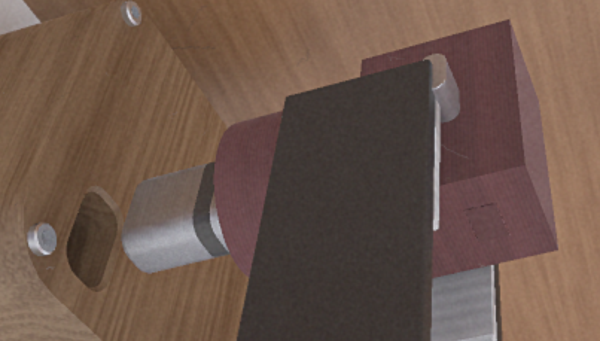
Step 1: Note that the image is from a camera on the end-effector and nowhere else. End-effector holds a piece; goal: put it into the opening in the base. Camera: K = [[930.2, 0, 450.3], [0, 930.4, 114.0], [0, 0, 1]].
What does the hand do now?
It's lined up and straight, so guide it straight in.

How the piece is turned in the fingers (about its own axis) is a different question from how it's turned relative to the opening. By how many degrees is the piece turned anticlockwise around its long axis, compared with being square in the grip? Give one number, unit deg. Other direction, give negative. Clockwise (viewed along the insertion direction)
0

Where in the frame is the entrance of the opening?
[96, 237]

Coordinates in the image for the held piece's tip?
[144, 226]

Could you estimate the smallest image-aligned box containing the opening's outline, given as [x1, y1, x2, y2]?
[69, 190, 121, 286]

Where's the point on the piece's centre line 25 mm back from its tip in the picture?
[287, 190]

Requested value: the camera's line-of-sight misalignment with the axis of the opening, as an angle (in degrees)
56°

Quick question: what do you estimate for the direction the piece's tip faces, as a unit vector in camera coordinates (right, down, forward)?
[-0.95, 0.25, 0.20]

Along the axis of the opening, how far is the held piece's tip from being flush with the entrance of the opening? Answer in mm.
8.7 mm

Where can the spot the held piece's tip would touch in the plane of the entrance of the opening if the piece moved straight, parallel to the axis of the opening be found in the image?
[96, 237]

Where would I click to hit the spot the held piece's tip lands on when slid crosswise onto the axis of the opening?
[144, 226]
